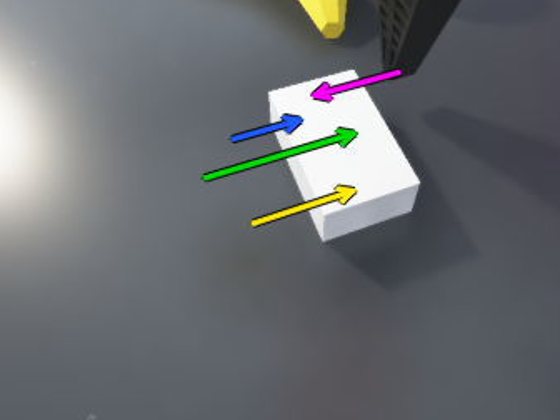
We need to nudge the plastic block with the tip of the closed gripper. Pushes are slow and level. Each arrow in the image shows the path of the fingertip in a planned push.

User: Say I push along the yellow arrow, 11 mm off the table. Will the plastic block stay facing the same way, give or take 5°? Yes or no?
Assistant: No
